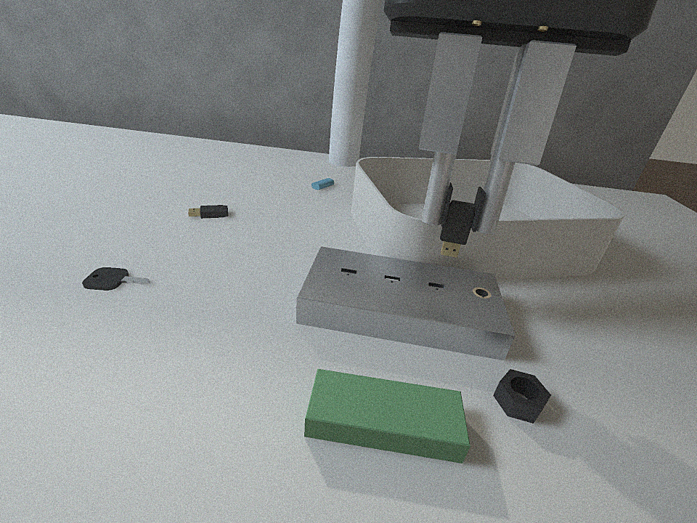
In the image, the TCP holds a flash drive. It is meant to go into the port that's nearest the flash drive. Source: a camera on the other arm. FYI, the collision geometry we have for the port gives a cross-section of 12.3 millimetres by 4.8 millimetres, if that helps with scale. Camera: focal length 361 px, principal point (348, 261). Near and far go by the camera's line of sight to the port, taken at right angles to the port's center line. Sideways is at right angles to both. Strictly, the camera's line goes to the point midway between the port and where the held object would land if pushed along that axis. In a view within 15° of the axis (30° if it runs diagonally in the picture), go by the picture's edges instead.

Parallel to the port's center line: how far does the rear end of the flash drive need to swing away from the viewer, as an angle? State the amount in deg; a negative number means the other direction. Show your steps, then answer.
If it were straight, the flash drive would be seen about 62° from end-on
It's seen about 62° from end-on
Its rear end leans 62 - 62 = 0°
=> 0

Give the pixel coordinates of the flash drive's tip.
(448, 254)

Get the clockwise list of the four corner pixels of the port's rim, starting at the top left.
(428, 282), (444, 284), (444, 288), (428, 285)

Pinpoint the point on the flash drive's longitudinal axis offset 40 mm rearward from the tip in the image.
(462, 204)

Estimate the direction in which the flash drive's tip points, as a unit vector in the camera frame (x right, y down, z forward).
[-0.09, 0.84, 0.53]

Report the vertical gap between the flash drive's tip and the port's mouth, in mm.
28.3 mm

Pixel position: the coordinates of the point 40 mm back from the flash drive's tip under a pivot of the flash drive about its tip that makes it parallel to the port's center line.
(462, 204)

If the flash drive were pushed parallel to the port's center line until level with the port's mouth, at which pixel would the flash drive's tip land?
(440, 285)
